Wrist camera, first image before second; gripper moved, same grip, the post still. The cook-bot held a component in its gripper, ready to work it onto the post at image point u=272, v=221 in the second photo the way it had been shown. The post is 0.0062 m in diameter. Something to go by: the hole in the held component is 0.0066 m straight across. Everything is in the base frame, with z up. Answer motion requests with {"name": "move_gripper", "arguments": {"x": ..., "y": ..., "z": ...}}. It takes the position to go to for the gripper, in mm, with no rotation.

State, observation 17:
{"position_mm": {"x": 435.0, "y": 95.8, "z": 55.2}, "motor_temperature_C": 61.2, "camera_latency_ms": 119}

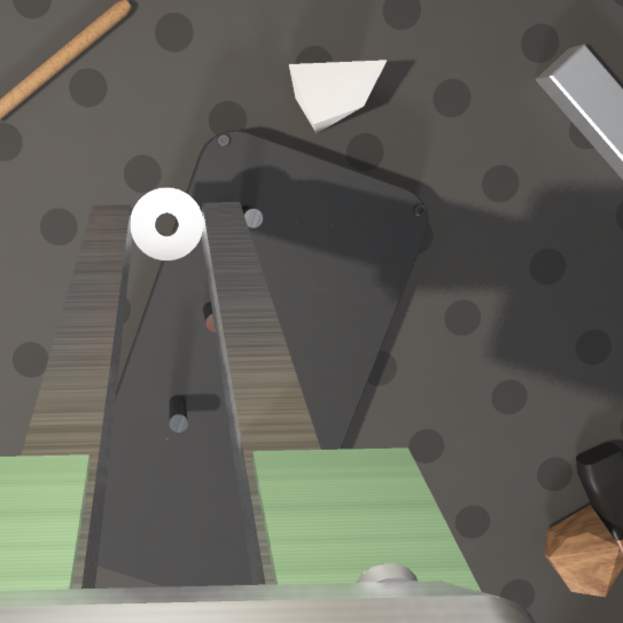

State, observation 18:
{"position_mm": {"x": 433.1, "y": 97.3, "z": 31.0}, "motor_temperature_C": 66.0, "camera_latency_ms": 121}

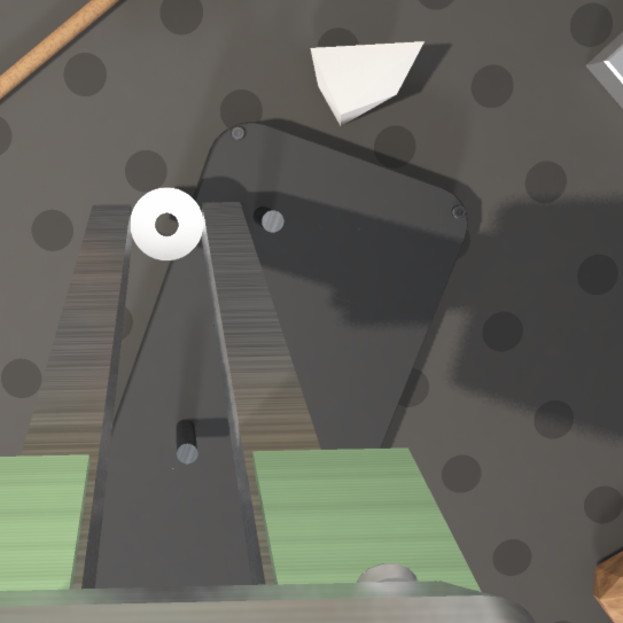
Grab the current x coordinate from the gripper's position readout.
433.1 mm
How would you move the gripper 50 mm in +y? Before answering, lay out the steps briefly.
Now at {"x": 433.1, "y": 97.3, "z": 31.0}
Move by {"x": 0.0, "y": 50.0, "z": 0.0}
x: 433.1 + 0.0 = 433.1
y: 97.3 + 50.0 = 147.3
z: 31.0 + 0.0 = 31.0
So: {"name": "move_gripper", "arguments": {"x": 433.1, "y": 147.3, "z": 31.0}}
